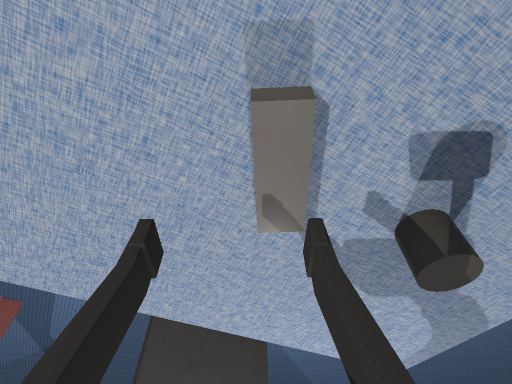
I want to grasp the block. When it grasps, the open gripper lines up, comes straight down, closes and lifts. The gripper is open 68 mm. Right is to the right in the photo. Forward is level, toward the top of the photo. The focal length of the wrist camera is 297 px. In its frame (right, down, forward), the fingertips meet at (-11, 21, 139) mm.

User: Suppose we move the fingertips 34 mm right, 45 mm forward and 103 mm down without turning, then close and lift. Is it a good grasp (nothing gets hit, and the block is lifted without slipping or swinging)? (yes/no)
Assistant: no
